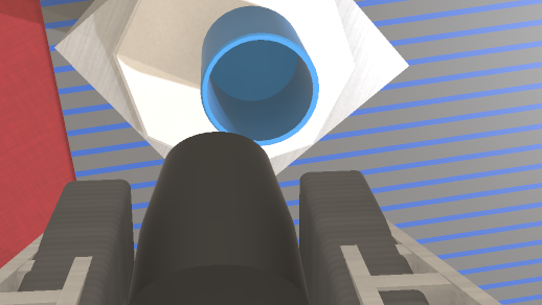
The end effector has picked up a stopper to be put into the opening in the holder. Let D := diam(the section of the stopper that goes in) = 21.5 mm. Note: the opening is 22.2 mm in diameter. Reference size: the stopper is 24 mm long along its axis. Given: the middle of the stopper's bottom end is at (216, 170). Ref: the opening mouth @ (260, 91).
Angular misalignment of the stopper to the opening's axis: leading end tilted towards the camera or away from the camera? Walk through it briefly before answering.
If it were straight, the stopper would be seen about 26° from end-on
It's seen about 48° from end-on
Its rear end leans 48 - 26 = 22° away from the camera, so its leading end points towards the camera
Final answer: Towards

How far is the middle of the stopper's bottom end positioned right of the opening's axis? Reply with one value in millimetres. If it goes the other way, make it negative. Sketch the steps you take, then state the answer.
Leading end at (216, 170), opening at (260, 91)
Gap along the axis ≈ 35.2 mm
Pushed straight in, it lands at (214, 93)
Its miss has a component of 45.6 px left
Scale that way ≈ 4.82 px/mm
Offset = 45.6 / 4.82 = 9.5 mm
Final answer: -9.5

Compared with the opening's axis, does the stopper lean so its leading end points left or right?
Right
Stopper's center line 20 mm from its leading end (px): (218, 290)
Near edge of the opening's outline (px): (253, 40)
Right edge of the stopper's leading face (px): (270, 165)
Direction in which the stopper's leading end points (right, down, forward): [-0.04, -0.56, 0.83]
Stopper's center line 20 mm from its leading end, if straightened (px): (219, 243)
